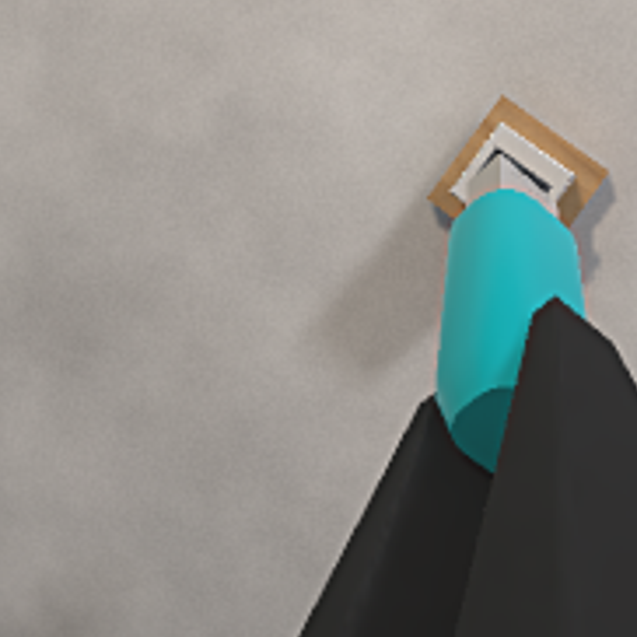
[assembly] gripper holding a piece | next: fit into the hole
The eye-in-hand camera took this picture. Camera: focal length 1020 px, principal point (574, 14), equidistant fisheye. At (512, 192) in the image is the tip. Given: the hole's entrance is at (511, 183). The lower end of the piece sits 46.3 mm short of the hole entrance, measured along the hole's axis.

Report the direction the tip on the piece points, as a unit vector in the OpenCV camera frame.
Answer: [-0.06, -0.29, 0.95]
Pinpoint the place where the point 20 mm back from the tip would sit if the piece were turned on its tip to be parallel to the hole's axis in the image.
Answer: (501, 190)
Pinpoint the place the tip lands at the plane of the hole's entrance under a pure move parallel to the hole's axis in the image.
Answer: (529, 195)
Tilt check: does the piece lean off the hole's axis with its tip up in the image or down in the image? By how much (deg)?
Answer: 28 deg up
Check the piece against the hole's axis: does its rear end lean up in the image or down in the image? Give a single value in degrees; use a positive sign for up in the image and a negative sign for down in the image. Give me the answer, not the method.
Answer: -28
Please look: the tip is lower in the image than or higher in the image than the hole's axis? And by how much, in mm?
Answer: 2.2 mm lower
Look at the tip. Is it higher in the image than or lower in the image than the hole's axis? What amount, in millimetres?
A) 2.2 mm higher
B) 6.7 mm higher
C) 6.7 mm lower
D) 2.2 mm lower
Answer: D
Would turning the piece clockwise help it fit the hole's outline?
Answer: No.
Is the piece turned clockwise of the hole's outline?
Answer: Yes.
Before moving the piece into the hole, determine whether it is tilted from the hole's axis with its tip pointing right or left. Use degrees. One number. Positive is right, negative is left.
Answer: -4
